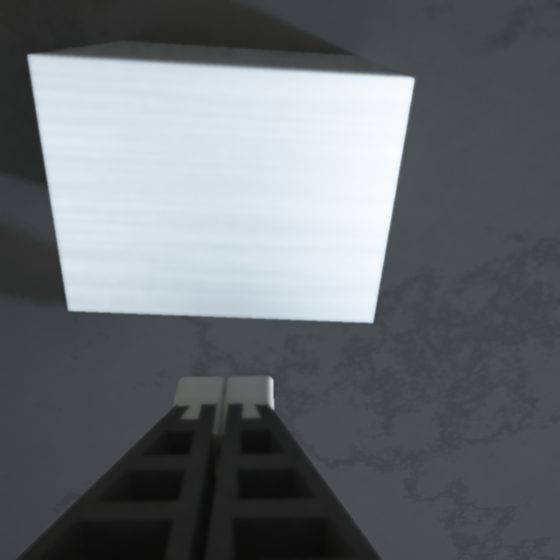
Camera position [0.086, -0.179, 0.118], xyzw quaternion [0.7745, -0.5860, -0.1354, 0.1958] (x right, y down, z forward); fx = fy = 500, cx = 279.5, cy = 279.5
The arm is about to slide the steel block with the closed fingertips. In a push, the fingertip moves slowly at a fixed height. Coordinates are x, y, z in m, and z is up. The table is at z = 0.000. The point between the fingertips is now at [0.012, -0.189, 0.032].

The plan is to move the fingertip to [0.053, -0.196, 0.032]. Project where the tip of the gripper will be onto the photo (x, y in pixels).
[311, 243]

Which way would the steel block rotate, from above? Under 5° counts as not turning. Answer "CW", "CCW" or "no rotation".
CCW

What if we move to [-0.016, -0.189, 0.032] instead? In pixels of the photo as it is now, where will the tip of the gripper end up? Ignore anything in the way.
[200, 485]
